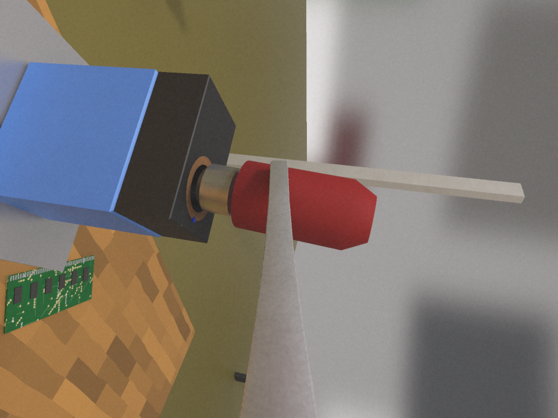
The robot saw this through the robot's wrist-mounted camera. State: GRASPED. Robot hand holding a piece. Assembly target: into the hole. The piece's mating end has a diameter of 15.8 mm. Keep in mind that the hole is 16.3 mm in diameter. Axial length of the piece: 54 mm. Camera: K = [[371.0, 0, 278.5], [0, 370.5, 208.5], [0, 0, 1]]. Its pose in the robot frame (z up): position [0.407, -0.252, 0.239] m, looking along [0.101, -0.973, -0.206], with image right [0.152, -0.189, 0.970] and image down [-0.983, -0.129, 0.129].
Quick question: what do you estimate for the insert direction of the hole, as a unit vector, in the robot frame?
[0.00, 0.00, -1.00]
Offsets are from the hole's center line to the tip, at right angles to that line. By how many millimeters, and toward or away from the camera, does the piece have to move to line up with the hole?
3 mm away from the camera.
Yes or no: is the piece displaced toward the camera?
Yes
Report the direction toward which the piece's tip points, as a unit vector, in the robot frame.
[0.07, 0.01, -1.00]
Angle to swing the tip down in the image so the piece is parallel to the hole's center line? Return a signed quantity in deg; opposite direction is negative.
4
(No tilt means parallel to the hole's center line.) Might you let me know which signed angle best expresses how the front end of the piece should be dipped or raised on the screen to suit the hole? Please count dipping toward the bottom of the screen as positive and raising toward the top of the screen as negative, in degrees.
+4°
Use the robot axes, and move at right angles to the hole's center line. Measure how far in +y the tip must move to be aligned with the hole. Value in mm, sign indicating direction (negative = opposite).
-3
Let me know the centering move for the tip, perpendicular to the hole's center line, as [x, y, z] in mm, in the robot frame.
[-0.5, -3.4, 0.0]
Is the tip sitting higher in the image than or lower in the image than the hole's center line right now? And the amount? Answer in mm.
1 mm higher
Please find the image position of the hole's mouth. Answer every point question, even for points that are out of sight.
(201, 188)
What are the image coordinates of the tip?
(203, 186)
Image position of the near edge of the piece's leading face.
(196, 185)
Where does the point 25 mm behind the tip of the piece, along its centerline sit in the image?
(276, 200)
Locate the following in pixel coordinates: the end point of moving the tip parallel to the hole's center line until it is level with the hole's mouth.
(197, 185)
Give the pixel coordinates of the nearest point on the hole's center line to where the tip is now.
(207, 189)
